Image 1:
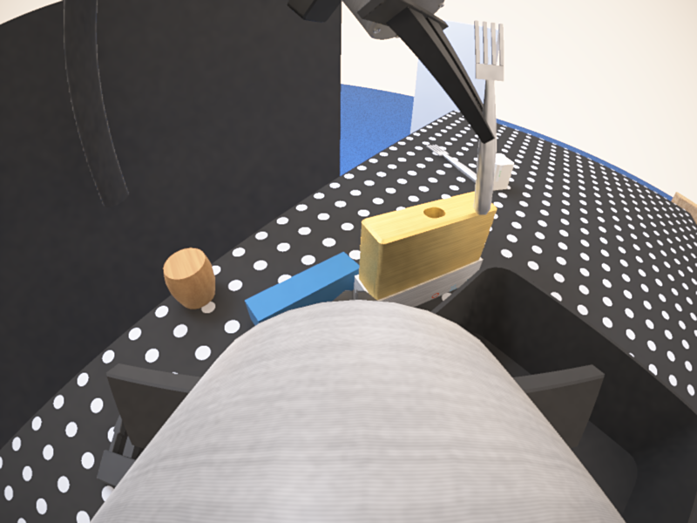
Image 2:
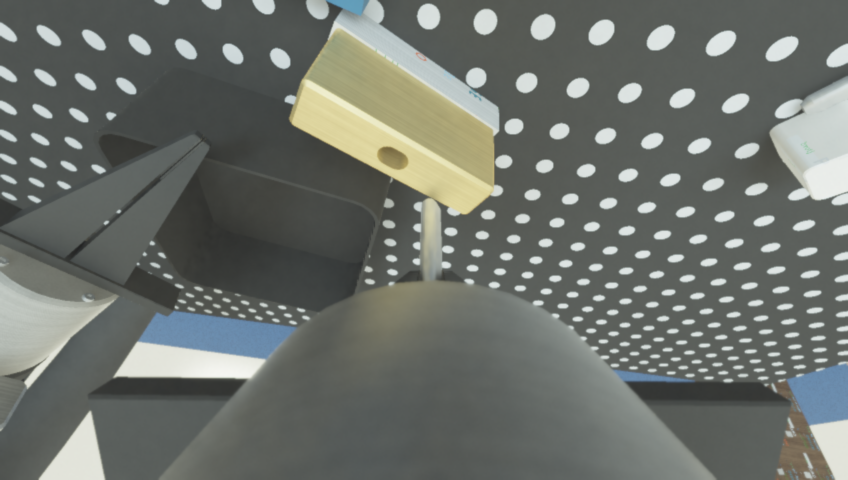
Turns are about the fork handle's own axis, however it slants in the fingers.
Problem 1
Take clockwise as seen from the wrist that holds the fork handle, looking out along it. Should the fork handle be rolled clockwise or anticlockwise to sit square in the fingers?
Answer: Clockwise
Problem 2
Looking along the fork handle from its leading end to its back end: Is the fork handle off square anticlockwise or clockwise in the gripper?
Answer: Clockwise
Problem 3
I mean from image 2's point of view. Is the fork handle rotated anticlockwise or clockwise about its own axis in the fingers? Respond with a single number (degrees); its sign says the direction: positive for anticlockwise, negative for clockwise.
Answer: 28
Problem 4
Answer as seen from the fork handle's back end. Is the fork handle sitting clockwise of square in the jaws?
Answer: No
